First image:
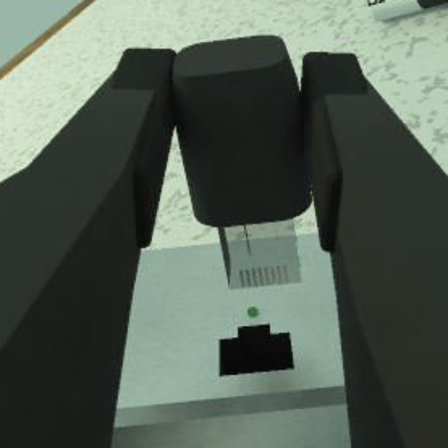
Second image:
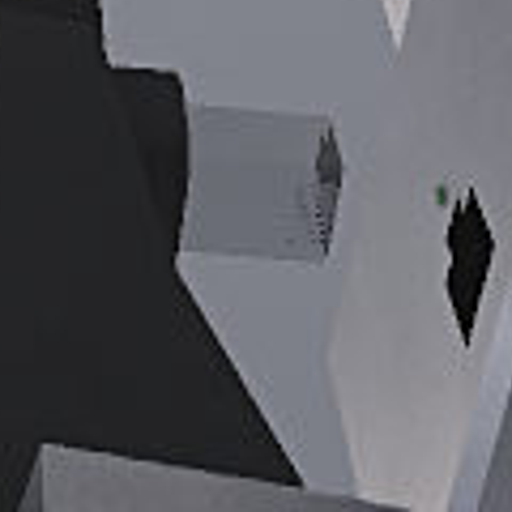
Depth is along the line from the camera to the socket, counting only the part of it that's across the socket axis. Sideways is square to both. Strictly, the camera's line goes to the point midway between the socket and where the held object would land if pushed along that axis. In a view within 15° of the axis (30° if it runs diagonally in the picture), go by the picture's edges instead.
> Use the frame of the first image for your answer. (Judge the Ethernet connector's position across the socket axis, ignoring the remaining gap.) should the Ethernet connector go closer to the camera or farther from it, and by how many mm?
closer to the camera, 4.0 mm
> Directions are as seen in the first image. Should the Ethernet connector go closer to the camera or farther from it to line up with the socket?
Closer
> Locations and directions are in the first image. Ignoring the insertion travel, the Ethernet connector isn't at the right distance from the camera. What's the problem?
It's too far from the camera.
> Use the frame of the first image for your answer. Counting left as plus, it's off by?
-3.2 mm
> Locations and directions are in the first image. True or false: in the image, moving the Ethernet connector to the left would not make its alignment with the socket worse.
True
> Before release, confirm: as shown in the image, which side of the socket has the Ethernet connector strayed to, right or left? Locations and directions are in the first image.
Right
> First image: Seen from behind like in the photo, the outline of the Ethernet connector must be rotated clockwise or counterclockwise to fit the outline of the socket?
counterclockwise
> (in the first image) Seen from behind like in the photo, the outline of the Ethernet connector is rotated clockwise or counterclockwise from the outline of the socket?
clockwise
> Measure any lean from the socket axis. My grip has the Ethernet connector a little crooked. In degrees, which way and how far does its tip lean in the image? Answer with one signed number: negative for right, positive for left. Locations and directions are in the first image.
-2.3°
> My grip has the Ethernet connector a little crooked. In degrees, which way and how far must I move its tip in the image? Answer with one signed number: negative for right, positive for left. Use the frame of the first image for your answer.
2.3°
